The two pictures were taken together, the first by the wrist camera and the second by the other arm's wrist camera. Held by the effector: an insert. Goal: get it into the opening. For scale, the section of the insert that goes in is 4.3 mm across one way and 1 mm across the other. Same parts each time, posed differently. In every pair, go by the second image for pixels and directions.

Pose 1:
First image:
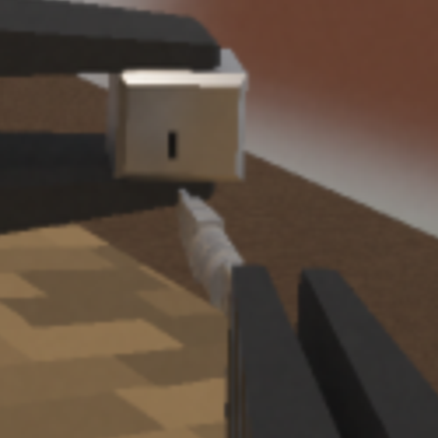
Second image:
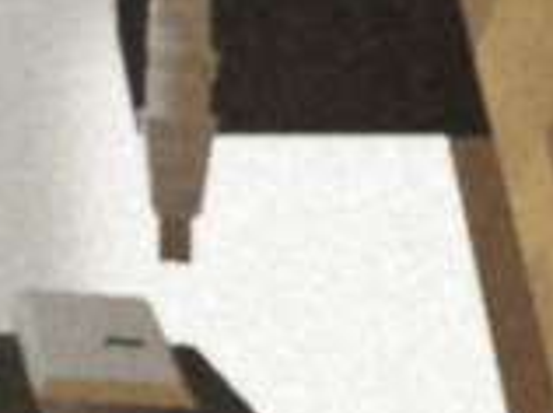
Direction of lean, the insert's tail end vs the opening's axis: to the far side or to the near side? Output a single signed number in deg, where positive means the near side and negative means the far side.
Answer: -5
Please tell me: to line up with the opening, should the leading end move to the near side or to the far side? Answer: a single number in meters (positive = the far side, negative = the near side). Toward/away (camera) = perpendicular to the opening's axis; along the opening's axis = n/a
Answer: -0.001
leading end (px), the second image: (174, 263)

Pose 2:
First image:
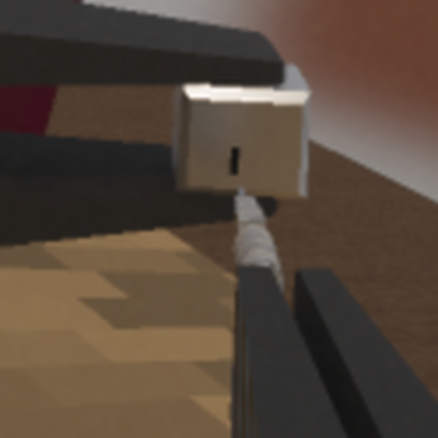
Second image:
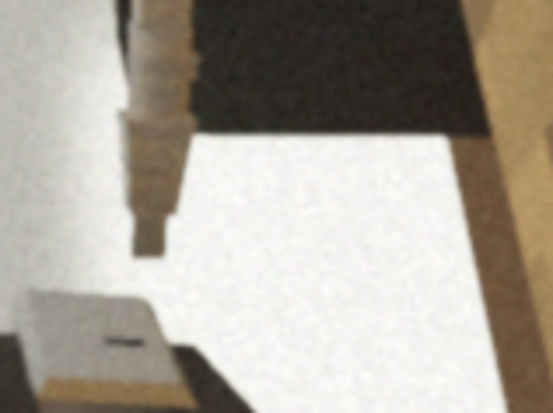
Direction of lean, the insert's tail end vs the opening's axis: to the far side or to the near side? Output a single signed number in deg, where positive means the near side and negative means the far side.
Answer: 1
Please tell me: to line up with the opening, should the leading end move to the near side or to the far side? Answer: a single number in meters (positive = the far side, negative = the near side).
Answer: -0.001
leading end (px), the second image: (147, 258)

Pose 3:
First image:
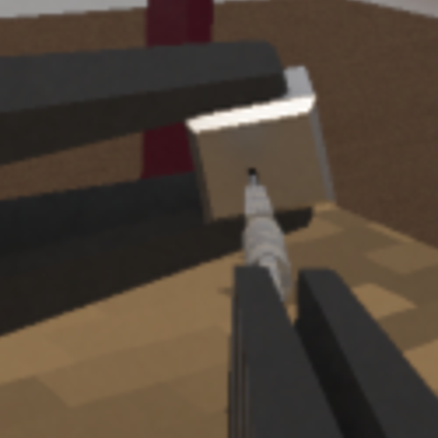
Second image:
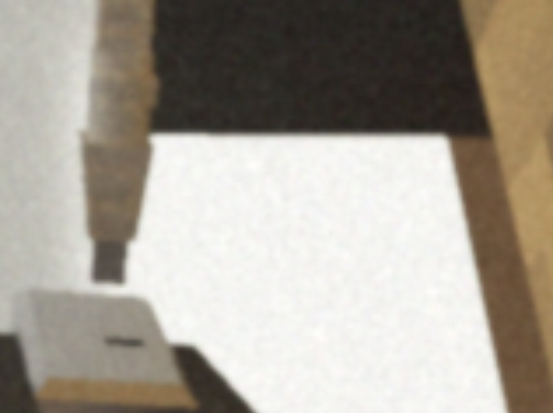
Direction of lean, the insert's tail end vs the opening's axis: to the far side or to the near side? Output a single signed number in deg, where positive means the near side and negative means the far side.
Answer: 0
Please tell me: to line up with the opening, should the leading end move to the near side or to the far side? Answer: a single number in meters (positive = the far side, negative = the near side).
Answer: 0.000
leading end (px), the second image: (108, 283)

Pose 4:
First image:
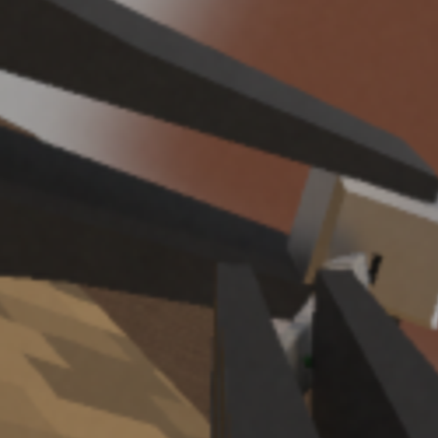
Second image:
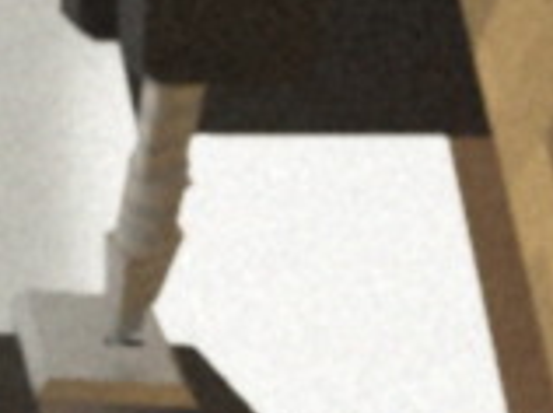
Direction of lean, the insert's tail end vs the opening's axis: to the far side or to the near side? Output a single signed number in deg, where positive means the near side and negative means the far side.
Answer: 26
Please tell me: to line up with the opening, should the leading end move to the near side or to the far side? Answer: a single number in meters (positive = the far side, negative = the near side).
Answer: 0.002
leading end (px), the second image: (124, 335)

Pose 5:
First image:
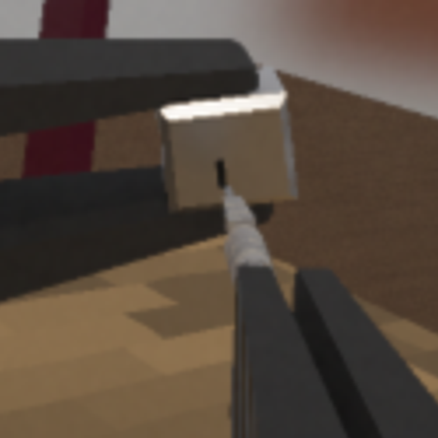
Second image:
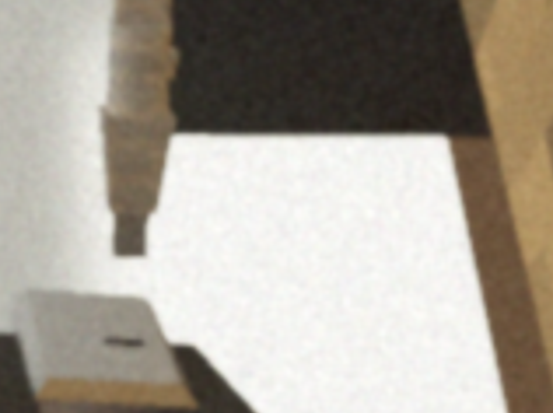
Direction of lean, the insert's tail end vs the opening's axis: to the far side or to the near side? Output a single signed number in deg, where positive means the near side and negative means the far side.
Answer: 0
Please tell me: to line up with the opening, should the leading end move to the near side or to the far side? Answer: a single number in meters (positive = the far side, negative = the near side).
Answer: 0.000
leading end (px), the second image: (128, 257)
